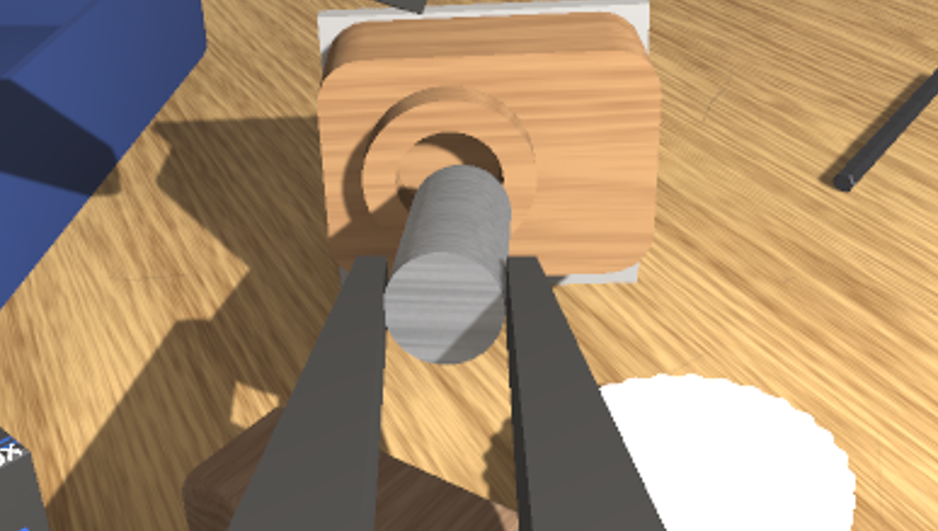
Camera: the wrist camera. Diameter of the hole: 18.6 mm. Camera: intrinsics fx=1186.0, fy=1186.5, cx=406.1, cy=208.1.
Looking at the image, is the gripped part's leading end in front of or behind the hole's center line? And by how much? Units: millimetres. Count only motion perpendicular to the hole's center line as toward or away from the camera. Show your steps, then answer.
Tip at (461, 212), hole at (449, 181)
Gap along the axis ≈ 7.8 mm
Pushed straight in, it lands at (460, 191)
Its miss has a component of 10.0 px away from the viewer
Scale that way ≈ 5.22 px/mm
Offset = 10.0 / 5.22 = 1.9 mm
=> Behind, 1.9 mm
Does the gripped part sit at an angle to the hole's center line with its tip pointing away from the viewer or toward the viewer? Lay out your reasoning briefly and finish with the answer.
If it were straight, the gripped part would be seen about 27° from end-on
It's seen about 19° from end-on
Its rear end leans 27 - 19 = 8° toward the viewer, so its tip points away from the viewer
=> Away
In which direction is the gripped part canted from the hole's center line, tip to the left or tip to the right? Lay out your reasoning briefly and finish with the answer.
Tip at (461, 212)
30 mm back along its center line: (448, 280)
If it were straight, that would be at (465, 308)
The difference has a component of 15.7 px to the left
At about 6.99 px/mm, that's 15.7 / 6.99 = 2.2 mm
Its rear end leans asin(2.2 / 30) = 4° that way, so its tip points to the right
=> Right
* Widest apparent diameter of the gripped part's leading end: 99 px
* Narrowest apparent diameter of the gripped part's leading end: 93 px
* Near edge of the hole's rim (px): (447, 132)
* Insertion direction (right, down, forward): [0.02, -0.46, 0.89]
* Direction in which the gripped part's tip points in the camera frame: [0.10, -0.32, 0.94]
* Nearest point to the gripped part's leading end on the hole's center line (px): (450, 202)
